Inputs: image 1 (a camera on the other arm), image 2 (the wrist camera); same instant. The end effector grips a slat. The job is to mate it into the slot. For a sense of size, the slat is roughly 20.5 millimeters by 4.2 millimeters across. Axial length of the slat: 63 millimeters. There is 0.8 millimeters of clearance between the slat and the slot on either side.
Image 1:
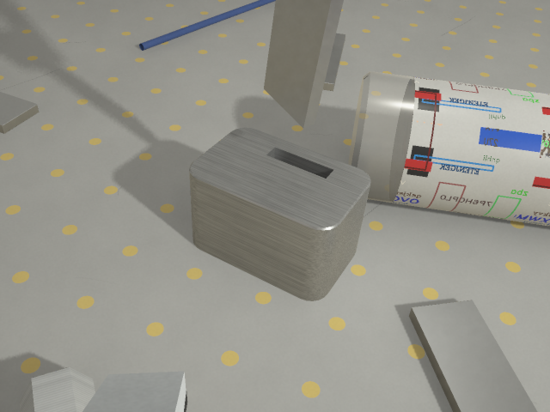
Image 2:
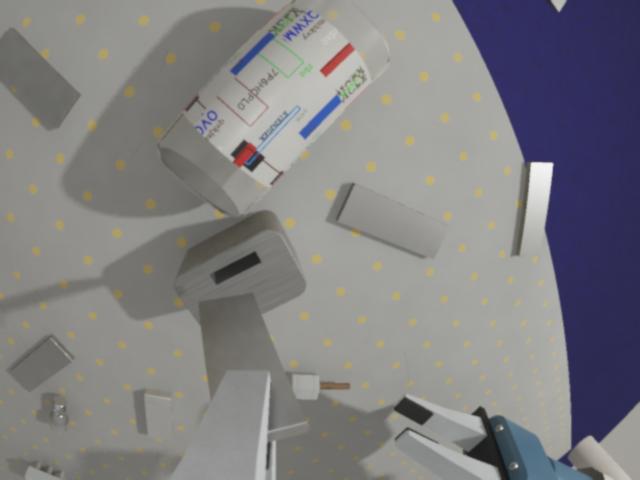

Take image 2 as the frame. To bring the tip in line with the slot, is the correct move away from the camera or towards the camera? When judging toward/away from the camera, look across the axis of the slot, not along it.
towards

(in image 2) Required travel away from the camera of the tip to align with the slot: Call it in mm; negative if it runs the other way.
-4.5

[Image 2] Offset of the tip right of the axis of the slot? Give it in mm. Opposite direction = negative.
-2.5

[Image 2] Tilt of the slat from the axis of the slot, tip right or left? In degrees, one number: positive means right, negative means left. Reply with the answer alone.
-9

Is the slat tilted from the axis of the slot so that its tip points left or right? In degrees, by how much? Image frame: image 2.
left, 9°

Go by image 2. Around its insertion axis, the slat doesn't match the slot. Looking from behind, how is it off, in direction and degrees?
Clockwise by 23°

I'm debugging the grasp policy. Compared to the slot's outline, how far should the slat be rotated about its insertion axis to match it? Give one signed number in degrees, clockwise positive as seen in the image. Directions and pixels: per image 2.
-23°

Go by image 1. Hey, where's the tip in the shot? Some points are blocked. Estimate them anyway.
(288, 106)

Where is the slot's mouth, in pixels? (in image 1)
(299, 162)

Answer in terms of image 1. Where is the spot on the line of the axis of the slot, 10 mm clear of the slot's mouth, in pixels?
(302, 136)

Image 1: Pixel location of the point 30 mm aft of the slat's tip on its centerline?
(304, 16)

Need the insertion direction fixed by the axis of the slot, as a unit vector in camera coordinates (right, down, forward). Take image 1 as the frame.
[-0.06, 0.76, 0.65]

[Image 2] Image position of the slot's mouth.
(235, 268)

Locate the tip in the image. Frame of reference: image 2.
(226, 301)

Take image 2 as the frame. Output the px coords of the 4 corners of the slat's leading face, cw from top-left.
(198, 301), (253, 292), (254, 302), (200, 311)

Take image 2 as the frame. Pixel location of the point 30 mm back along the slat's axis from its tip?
(239, 352)

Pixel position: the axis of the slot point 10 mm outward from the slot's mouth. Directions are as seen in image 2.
(234, 279)

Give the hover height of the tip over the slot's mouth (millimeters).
20.2 mm

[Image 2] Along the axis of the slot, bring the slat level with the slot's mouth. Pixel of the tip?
(228, 277)

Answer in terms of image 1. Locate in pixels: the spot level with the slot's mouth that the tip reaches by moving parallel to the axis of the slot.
(283, 161)
